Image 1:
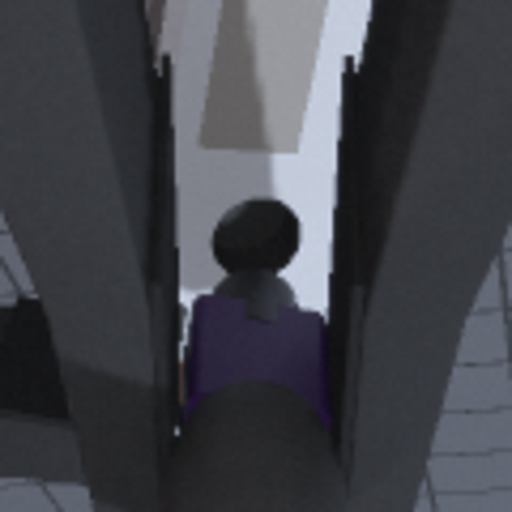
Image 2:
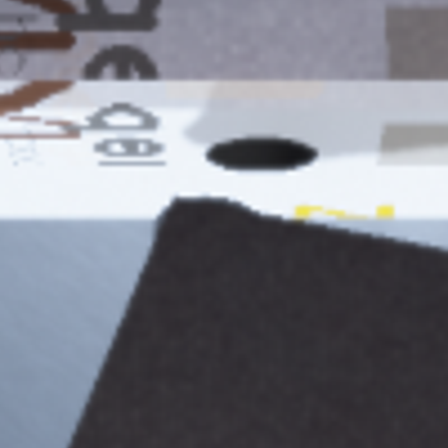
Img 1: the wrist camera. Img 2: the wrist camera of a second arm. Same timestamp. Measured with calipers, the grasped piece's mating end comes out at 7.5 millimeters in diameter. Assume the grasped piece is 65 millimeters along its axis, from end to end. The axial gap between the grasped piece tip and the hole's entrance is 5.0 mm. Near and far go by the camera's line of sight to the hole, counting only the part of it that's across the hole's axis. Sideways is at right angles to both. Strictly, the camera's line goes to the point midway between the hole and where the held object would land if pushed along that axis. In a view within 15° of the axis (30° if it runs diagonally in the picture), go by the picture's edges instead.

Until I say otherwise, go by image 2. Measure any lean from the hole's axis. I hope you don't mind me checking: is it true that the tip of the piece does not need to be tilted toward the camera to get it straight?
No
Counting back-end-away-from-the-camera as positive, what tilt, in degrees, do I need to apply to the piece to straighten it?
13 degrees
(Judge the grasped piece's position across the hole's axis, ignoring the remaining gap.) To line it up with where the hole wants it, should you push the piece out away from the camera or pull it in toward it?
Push out
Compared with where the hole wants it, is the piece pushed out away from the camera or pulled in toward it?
Pulled in
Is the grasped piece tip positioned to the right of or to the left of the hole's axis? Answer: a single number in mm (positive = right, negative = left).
-3.5
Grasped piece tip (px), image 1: (253, 305)
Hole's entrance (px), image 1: (256, 239)
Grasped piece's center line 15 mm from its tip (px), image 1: (253, 403)
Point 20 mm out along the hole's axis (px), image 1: (314, 365)
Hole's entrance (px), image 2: (261, 155)
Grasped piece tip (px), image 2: (209, 222)
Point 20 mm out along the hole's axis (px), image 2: (261, 444)
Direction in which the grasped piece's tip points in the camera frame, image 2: [0.02, -0.87, 0.50]
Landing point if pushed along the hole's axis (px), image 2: (209, 151)
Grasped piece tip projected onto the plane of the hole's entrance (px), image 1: (240, 275)
